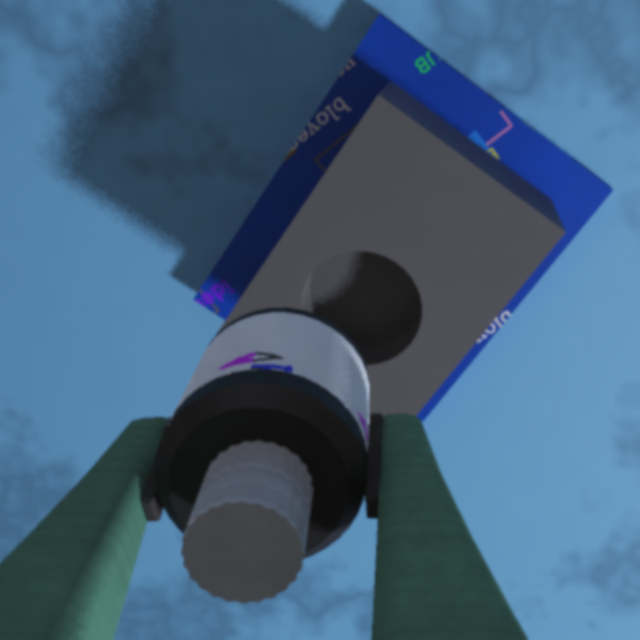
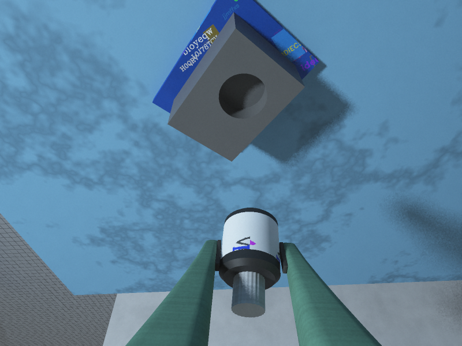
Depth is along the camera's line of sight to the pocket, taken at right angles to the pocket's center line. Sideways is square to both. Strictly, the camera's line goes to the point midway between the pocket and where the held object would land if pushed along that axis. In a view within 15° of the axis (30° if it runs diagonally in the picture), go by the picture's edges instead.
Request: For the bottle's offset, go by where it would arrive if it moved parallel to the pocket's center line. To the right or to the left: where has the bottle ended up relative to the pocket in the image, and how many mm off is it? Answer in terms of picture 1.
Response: To the left, 8.1 mm

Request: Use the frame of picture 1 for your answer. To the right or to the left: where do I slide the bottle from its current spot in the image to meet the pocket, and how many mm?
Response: To the right, 8.1 mm

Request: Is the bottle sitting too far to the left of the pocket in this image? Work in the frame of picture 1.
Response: Yes

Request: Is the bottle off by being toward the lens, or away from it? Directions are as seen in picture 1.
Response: Toward the lens, 18.2 mm.

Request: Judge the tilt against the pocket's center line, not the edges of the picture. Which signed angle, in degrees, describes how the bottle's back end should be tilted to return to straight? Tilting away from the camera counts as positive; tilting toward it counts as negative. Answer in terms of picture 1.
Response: +2.3°

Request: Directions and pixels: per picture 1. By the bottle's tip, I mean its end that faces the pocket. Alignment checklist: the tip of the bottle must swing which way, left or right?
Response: right

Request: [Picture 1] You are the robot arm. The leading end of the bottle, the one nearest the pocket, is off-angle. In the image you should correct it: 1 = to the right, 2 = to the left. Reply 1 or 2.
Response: 1
